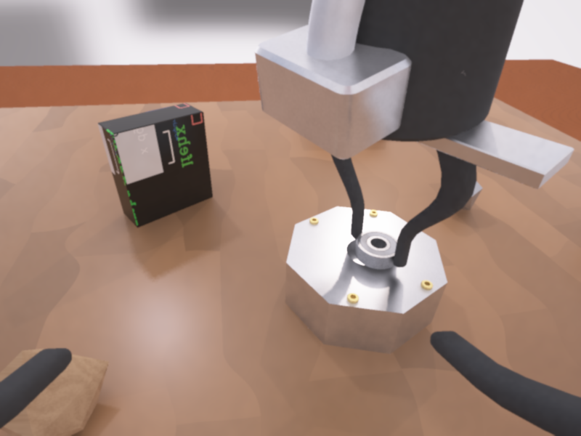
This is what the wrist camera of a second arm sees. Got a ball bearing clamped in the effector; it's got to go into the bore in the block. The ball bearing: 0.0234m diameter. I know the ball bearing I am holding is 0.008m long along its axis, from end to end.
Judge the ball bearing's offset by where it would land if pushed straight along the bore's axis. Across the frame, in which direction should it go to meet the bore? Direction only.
left

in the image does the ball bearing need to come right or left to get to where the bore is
left

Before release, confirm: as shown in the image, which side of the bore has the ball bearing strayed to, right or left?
Right

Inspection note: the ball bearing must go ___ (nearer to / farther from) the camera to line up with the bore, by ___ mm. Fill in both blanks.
Farther from, 3 mm

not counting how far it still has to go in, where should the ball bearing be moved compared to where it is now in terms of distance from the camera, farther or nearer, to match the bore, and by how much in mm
farther, 3 mm
